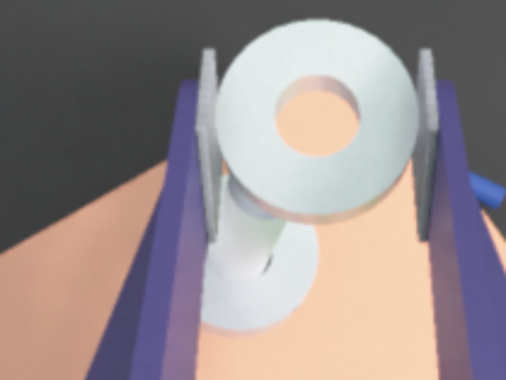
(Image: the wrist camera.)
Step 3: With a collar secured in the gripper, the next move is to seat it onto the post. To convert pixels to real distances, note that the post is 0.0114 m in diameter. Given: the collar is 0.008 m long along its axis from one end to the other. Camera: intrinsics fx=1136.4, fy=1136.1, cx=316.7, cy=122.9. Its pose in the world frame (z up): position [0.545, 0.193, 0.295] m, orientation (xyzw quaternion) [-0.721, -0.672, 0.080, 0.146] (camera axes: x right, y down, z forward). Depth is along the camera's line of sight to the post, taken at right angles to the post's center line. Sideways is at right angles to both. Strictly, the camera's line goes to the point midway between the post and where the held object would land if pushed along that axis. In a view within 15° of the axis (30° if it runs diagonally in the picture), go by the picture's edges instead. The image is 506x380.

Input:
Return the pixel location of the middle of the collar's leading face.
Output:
[317, 130]
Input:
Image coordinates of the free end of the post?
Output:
[266, 179]
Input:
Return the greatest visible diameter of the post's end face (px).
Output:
48 px
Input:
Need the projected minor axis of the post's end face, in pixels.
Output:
45 px
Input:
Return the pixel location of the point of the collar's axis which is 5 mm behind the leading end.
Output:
[317, 120]
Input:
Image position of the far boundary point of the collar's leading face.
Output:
[350, 45]
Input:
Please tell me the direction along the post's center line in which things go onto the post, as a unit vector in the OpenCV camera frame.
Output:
[-0.16, 0.37, 0.92]
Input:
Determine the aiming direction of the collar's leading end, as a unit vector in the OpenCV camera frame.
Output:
[0.00, 0.30, 0.95]
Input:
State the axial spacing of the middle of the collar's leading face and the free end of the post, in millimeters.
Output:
4.2 mm
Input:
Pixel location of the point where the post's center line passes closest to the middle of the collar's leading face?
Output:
[269, 170]
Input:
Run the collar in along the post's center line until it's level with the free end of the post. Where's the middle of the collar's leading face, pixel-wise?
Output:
[312, 139]
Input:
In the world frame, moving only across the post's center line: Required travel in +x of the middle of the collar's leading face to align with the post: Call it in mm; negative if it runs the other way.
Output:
+6.3
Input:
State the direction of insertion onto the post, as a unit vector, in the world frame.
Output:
[0.05, -0.09, -0.99]
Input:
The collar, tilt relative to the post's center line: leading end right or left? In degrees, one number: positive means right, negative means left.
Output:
+7
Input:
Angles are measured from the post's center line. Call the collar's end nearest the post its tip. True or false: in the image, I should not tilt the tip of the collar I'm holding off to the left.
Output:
False
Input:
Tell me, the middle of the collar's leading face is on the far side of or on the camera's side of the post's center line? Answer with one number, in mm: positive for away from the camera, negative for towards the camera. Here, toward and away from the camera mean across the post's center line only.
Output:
+9.1
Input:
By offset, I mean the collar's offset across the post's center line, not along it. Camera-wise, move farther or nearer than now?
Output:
Nearer
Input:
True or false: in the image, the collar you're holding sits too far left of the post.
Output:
False
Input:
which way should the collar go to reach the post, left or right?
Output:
left
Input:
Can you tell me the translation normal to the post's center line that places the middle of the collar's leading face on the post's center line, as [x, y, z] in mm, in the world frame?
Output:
[6.3, -7.7, 1.0]
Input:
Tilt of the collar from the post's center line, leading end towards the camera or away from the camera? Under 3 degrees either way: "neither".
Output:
away
